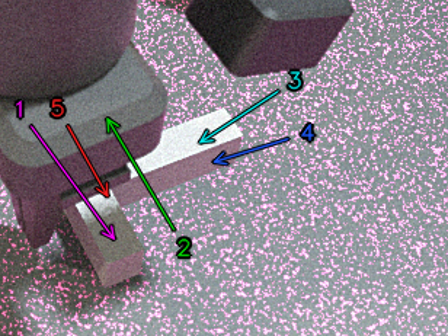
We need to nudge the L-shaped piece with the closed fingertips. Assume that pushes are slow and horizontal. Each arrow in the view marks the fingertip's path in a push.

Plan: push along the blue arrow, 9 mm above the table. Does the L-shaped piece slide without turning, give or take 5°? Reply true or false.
true
